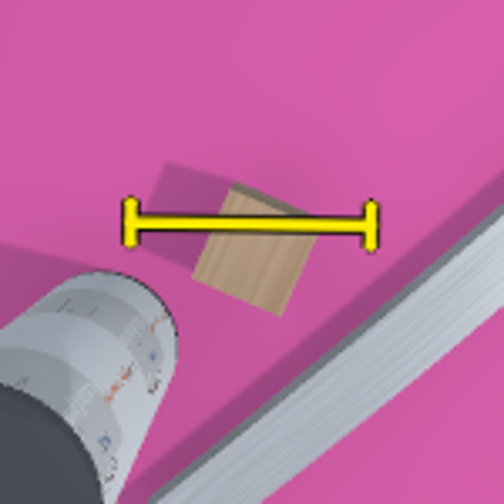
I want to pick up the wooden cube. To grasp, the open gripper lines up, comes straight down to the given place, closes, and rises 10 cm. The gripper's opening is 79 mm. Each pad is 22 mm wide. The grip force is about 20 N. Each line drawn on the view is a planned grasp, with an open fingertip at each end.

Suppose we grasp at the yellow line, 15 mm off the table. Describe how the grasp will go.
It's held firmly, and lifts cleanly.
